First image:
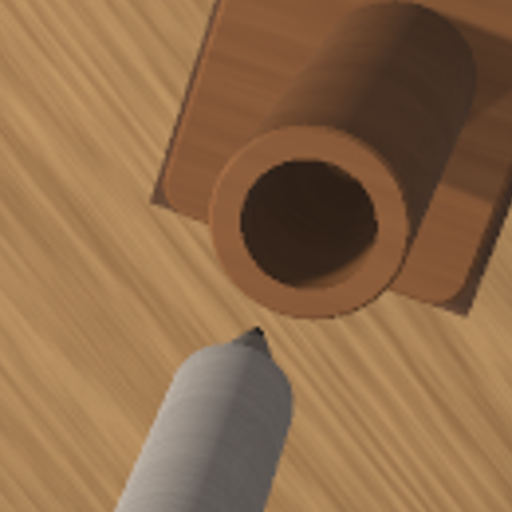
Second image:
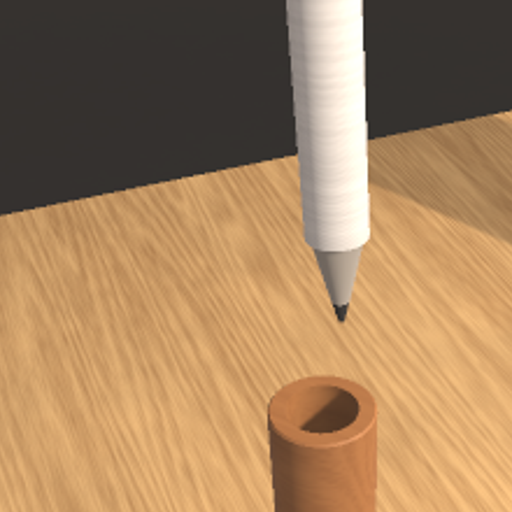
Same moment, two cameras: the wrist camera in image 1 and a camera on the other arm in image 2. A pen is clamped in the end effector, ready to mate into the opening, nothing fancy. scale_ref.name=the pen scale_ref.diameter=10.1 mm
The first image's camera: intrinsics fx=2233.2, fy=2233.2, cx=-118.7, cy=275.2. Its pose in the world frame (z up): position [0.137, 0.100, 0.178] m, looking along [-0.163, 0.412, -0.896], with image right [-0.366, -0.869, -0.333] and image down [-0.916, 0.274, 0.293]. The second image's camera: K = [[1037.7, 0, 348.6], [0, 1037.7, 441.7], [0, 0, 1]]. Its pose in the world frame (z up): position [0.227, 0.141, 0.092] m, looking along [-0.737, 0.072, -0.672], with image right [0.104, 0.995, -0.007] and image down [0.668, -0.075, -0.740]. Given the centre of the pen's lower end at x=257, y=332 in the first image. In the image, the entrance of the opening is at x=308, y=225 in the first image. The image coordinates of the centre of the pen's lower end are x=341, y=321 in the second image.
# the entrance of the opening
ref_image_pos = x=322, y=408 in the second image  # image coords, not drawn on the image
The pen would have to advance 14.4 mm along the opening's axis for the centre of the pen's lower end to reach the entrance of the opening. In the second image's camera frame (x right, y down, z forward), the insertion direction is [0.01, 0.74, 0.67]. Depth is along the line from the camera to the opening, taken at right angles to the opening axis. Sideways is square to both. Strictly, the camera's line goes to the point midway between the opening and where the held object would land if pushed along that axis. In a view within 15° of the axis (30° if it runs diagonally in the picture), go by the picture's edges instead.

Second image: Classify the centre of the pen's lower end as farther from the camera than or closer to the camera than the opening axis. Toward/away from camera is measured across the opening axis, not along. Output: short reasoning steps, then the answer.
The second image: leading end at x=341, y=321, opening at x=322, y=408
The first image: leading end at x=257, y=332, opening at x=308, y=225
Let g be the gap along the axis, d the offset away from the second image's camera, and s the offset to the right in the second image
s ≈ 3.6 mm
In the second image it looks 14.3 mm out along the axis: 0.76 g + 0.65 d - 0.01 s = 14.3
In the first image it looks 1.0 mm across the axis (right is positive): 0.7 d - 0.72 s = 1.0
Solving: g = 14.5 mm, d = 5.1 mm
Answer: Farther

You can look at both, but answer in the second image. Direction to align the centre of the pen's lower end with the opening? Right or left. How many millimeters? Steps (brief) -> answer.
Leading end at x=341, y=321, opening at x=322, y=408
Gap along the axis ≈ 14.4 mm
Pushed straight in, it lands at x=342, y=389
Its miss has a component of 20.8 px right
Scale that way ≈ 5.83 px/mm
Offset = 20.8 / 5.83 = 3.6 mm
Answer: Left, 3.6 mm

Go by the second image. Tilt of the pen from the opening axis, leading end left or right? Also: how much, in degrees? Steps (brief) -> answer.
Leading end at x=341, y=321
30 mm back along its center line: x=332, y=146
If it were straight, that would be at x=339, y=151
The difference has a component of 7.0 px left
At about 6.89 px/mm, that's 7.0 / 6.89 = 1.0 mm
Its tail end leans asin(1.0 / 30) = 2° that way, so its leading end points right
Answer: Right, 2°

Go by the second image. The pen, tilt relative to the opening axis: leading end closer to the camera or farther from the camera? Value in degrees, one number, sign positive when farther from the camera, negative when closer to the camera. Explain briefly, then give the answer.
Leading end at x=341, y=321
30 mm back along its center line: x=332, y=146
If it were straight, that would be at x=339, y=151
The difference has a component of 5.3 px farther from the camera
At about 3.19 px/mm, that's 5.3 / 3.19 = 1.7 mm
Its tail end leans asin(1.7 / 30) = 3° that way, so its leading end points closer to the camera
Answer: -3

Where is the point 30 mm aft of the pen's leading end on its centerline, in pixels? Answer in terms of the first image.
x=204, y=475

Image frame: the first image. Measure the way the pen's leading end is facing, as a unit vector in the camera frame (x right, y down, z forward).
[0.29, -0.34, 0.90]

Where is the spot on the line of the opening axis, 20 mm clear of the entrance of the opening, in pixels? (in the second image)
x=319, y=311

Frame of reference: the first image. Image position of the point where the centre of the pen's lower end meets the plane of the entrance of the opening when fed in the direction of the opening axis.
x=285, y=284
